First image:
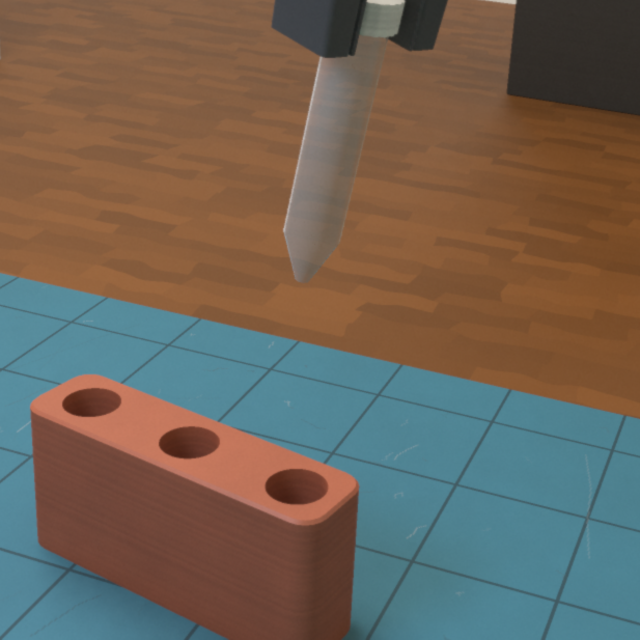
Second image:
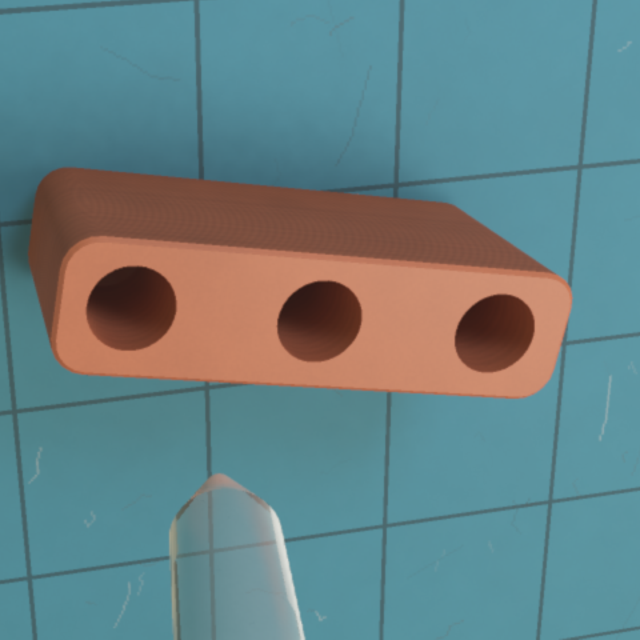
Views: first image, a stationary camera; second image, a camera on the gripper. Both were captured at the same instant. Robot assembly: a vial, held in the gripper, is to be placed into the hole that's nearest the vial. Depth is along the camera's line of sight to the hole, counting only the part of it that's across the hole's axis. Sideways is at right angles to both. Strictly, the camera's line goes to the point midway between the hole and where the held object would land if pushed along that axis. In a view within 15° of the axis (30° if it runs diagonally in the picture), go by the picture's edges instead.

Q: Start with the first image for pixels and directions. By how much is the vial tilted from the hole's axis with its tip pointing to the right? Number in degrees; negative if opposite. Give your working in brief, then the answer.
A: Tip at (302, 279)
50 mm back along its center line: (335, 132)
If it were straight, that would be at (308, 123)
The difference has a component of 27.1 px to the right
At about 3.44 px/mm, that's 27.1 / 3.44 = 7.9 mm
Its rear end leans asin(7.9 / 50) = 9° that way, so its tip points to the left
Answer: -9
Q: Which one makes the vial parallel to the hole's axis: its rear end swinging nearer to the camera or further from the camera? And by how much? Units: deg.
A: further, 5°
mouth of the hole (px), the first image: (296, 486)
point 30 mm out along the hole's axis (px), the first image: (299, 407)
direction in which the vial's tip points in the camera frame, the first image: [-0.23, 0.87, 0.44]
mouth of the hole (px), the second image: (131, 308)
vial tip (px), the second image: (218, 485)
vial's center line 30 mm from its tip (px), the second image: (232, 595)
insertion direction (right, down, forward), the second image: [-0.17, -0.32, 0.93]
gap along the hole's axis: 74.2 mm
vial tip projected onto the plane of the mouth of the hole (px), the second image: (139, 314)
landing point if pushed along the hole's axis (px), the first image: (294, 482)
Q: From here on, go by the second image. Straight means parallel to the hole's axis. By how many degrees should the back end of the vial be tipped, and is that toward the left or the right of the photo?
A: 9°, toward the right.
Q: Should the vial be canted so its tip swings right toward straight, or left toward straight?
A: Left
